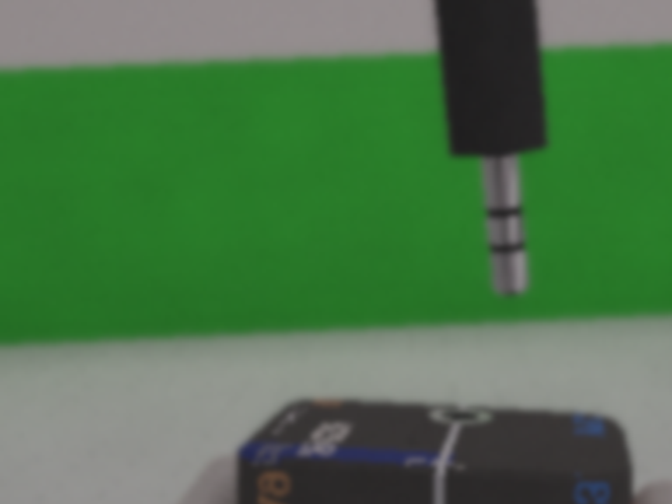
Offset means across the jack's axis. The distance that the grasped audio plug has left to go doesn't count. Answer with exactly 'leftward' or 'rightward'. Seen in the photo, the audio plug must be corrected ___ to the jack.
leftward

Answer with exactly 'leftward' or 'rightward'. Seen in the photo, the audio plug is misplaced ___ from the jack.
rightward

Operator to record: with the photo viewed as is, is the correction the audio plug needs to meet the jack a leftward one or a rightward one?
Leftward

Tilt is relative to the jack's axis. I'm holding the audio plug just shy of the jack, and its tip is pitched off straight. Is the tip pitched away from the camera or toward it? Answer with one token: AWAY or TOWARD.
AWAY

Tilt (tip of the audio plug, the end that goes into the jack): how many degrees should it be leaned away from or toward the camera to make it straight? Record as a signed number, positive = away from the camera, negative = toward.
-8°

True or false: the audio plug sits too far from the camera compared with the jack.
False

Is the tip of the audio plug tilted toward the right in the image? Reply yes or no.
yes

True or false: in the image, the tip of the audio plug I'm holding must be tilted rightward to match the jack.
False

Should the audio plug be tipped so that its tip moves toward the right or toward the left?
Its tip should move toward the left.
